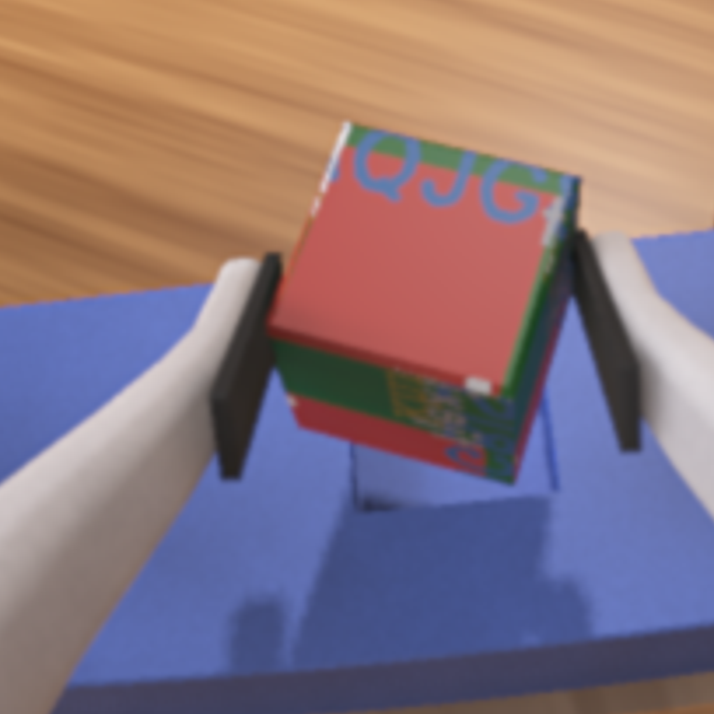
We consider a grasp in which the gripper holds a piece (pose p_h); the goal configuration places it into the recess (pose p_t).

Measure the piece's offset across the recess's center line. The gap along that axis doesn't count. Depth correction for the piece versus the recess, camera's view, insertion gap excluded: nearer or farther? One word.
farther

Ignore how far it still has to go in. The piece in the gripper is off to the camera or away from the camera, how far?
To the camera, 4.0 mm.

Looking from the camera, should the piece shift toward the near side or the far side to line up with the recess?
Far side

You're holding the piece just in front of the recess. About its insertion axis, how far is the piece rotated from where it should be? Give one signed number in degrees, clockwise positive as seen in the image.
+22.7°

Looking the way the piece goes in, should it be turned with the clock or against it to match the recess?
Against it

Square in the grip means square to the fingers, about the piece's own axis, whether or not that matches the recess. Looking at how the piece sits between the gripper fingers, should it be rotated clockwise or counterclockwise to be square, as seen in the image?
Counterclockwise

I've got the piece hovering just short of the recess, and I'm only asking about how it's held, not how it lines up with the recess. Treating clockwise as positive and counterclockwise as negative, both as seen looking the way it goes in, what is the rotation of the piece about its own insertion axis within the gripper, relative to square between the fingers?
20.4°

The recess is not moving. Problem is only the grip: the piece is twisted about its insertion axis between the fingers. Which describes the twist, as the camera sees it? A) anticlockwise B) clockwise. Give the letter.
B
